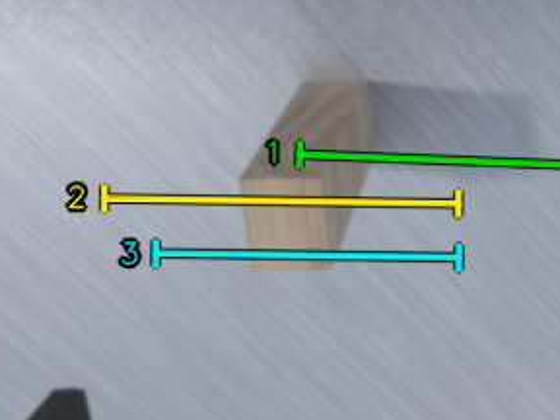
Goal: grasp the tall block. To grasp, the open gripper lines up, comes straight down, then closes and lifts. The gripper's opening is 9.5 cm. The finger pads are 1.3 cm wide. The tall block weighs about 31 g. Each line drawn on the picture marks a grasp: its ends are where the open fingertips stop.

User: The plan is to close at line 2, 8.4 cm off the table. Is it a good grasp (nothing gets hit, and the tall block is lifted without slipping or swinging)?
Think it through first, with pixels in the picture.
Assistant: Open fingertips: (104, 198) and (458, 203)
Way in: clear.
Between the pads: nothing. They close 0.3 cm short of it.
Answer: No.
